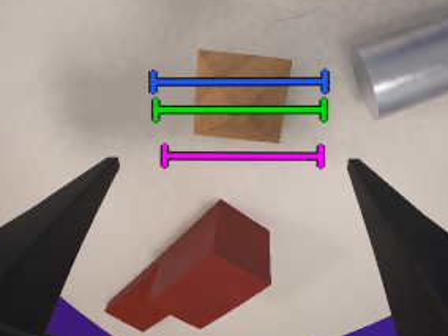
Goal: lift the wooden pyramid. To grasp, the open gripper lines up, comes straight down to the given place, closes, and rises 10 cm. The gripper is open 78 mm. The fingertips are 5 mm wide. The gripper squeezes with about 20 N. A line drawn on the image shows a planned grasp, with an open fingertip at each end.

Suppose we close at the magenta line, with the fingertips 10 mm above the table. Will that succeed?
No.
